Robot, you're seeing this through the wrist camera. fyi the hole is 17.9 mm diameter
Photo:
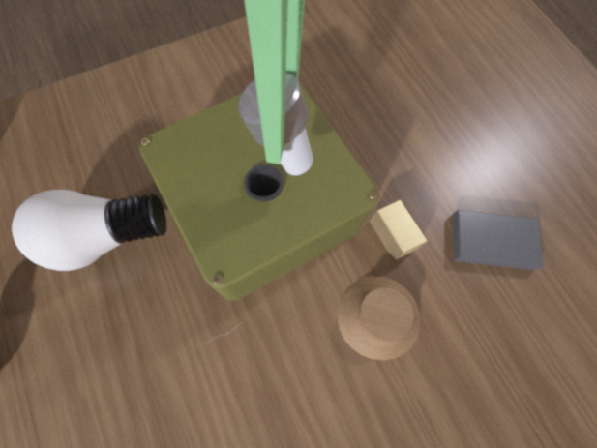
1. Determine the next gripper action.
Swing the held object's upper end 19.5 degrees right and 5.2 degrees towards the camera, pivoting on its tip. Shift the held object 17.9 mm left and 1.7 mm towards the camera. Then slide it straight in.
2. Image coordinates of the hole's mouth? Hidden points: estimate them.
[263, 181]
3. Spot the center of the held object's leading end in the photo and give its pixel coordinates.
[298, 162]
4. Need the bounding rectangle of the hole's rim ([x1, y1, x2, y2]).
[246, 167, 280, 197]
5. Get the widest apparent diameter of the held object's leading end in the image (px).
30 px
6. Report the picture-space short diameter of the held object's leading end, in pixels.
23 px
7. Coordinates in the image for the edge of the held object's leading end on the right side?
[312, 158]
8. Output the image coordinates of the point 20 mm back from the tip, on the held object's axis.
[285, 133]
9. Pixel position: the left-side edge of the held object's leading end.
[284, 165]
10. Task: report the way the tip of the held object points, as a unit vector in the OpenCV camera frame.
[0.33, 0.34, 0.88]
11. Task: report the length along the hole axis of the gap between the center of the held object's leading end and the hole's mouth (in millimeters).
15.3 mm
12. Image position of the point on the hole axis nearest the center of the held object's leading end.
[261, 165]
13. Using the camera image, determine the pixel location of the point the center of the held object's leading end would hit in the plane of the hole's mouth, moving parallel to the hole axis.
[297, 178]
